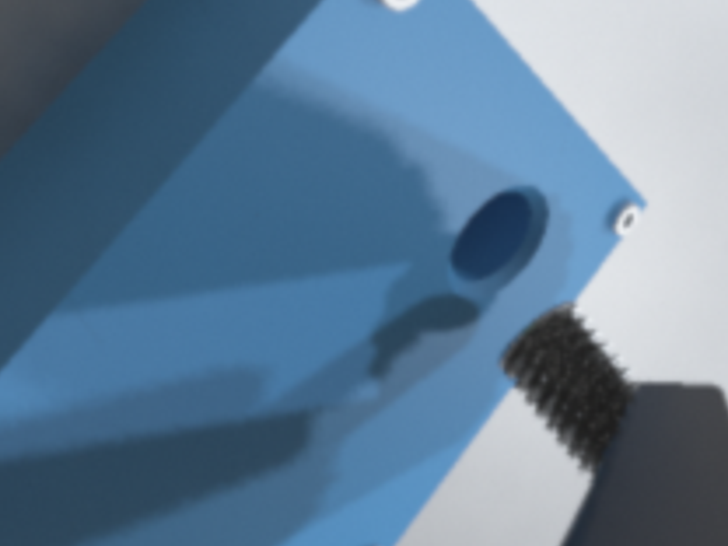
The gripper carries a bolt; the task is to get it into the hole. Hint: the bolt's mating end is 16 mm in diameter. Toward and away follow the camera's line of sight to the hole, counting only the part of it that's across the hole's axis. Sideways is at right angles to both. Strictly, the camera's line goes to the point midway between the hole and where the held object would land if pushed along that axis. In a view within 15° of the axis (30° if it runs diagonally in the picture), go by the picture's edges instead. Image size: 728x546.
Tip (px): x=536, y=332
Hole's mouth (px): x=500, y=242
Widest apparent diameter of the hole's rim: 106 px
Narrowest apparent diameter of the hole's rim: 60 px
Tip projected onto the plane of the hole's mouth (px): x=497, y=301

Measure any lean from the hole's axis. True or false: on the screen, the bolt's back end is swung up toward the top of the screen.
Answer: False

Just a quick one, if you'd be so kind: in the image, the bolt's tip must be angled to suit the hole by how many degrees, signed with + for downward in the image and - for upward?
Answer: +12°

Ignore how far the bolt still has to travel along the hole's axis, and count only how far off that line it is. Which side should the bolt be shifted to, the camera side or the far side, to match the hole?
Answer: The camera side, 9.6 mm.

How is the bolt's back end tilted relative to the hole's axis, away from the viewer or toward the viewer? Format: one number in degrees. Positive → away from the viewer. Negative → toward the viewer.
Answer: 16

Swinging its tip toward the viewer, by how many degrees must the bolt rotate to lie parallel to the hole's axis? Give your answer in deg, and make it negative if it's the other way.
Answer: -16
